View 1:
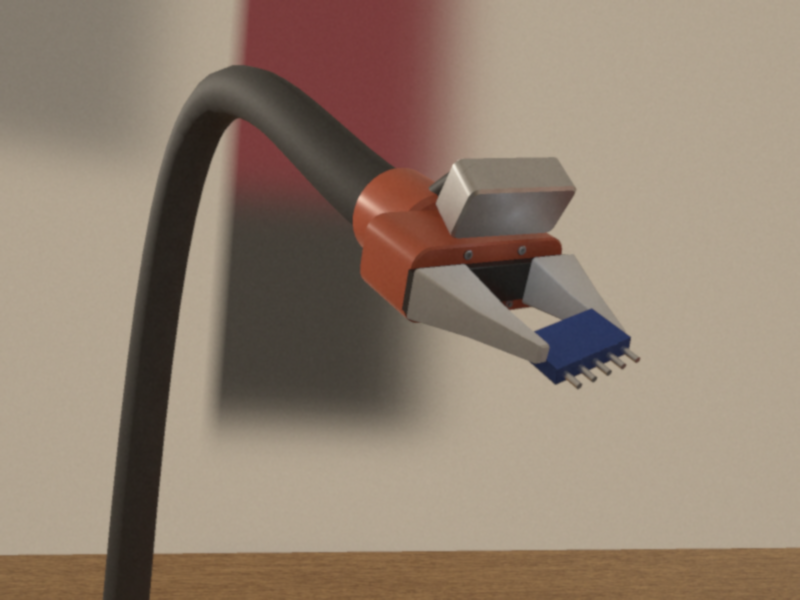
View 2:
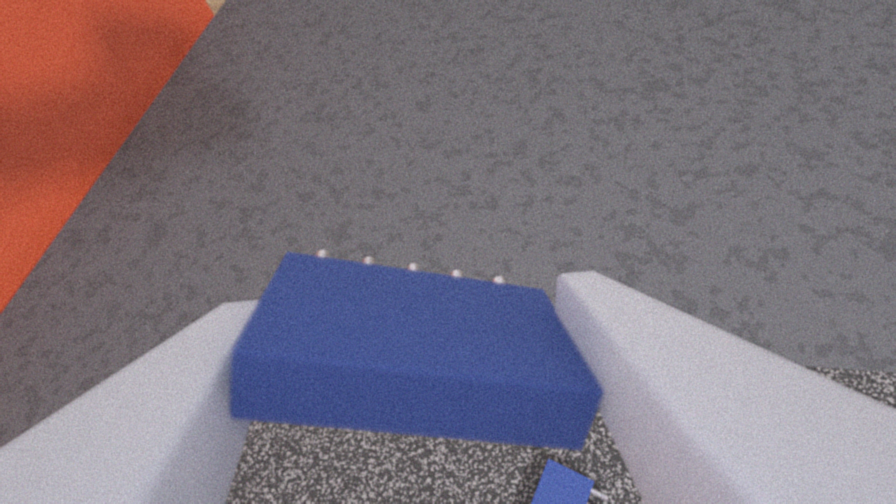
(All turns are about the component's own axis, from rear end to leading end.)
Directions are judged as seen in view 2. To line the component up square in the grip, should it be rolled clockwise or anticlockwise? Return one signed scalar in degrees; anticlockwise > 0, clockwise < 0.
14.2
